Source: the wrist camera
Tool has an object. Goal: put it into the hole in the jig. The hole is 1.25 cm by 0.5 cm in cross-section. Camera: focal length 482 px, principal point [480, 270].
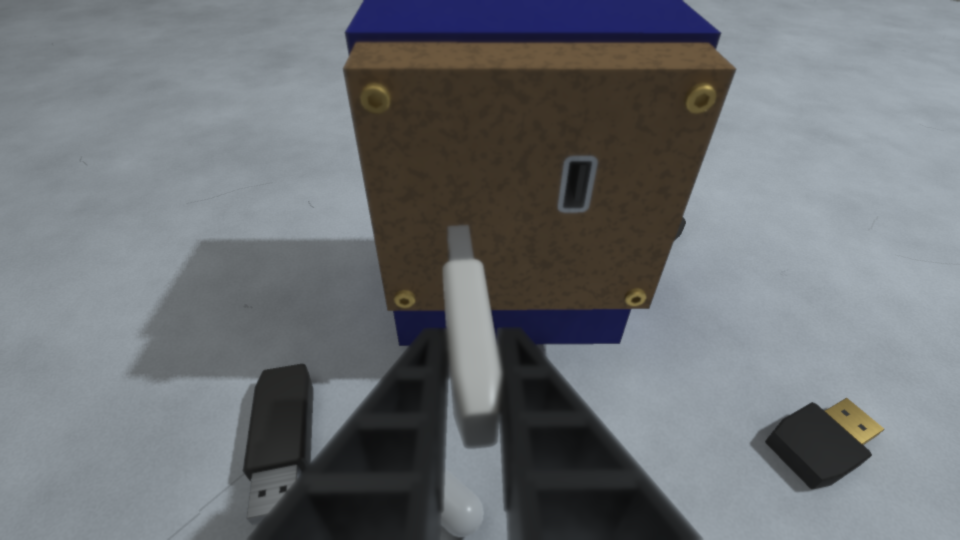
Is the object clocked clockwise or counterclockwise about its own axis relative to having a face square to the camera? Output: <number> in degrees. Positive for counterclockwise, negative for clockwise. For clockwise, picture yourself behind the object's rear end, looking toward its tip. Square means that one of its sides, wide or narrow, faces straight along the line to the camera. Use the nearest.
-4
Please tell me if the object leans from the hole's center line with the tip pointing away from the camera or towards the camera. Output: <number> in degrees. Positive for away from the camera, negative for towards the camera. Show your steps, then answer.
If it were straight, the object would be seen about 40° from end-on
It's seen about 40° from end-on
Its rear end leans 40 - 40 = 0°
Answer: 0
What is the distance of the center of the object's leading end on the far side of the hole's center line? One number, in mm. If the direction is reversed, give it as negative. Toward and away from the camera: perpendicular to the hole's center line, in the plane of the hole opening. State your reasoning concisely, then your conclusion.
Tip at [458, 247], hole at [576, 185]
Gap along the axis ≈ 12.6 mm
Pushed straight in, it lands at [459, 212]
Its miss has a component of 10.5 px away from the camera
Scale that way ≈ 3.59 px/mm
Offset = 10.5 / 3.59 = 2.9 mm
Answer: 2.9
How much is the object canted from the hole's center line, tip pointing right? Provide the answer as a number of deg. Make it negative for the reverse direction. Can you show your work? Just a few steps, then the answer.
Tip at [458, 247]
30 mm back along its center line: [472, 360]
If it were straight, that would be at [455, 360]
The difference has a component of 16.1 px right
At about 5.8 px/mm, that's 16.1 / 5.8 = 2.8 mm
Its rear end leans asin(2.8 / 30) = 5° that way, so its tip points left
Answer: -5
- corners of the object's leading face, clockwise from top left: [446, 225], [468, 224], [469, 266], [449, 268]
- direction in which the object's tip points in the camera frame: [-0.11, -0.68, 0.73]
